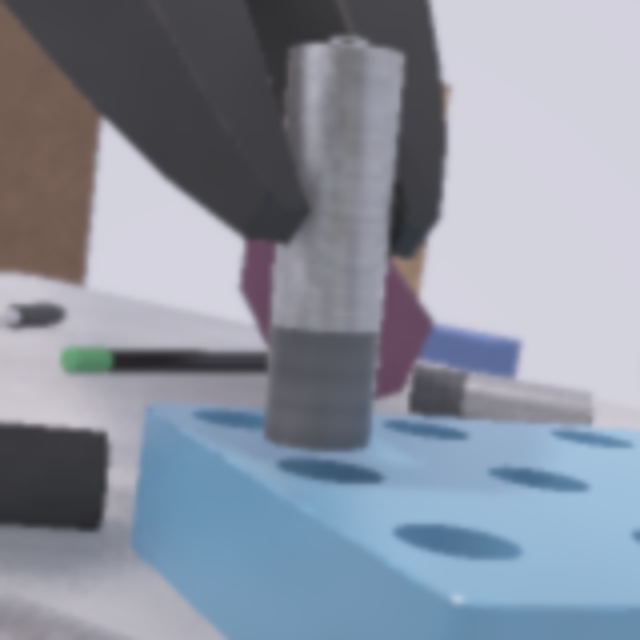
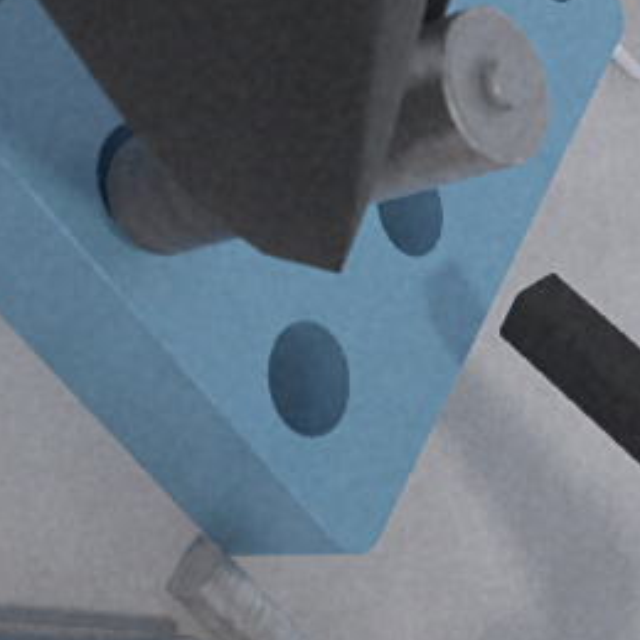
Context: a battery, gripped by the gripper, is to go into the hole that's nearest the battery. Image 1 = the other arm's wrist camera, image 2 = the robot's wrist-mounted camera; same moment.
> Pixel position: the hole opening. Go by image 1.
(331, 470)
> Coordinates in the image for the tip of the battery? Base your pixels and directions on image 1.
(316, 443)
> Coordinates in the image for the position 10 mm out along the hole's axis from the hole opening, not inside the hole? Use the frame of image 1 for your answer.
(341, 398)
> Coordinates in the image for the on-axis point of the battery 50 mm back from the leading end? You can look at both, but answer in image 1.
(346, 50)
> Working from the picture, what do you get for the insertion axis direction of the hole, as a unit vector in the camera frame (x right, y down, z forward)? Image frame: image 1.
[-0.13, 0.96, 0.23]
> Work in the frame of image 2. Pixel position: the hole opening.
(149, 181)
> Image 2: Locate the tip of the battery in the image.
(159, 194)
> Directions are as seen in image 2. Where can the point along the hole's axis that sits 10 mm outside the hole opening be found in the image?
(205, 163)
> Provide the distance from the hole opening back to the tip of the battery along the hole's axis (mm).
3.8 mm
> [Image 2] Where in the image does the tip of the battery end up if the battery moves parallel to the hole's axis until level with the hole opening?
(138, 200)
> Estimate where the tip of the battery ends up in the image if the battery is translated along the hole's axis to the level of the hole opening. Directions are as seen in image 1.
(312, 471)
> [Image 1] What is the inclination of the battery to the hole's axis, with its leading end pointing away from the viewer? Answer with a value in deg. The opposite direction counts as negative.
-1
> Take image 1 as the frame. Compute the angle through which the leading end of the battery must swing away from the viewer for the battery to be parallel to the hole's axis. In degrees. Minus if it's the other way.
1
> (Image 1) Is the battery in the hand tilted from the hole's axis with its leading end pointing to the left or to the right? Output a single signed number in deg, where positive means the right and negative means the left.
3
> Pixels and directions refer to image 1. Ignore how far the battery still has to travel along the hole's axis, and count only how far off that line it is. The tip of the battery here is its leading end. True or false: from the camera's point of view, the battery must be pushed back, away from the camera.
True
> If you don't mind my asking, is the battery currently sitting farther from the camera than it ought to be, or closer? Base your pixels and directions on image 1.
closer
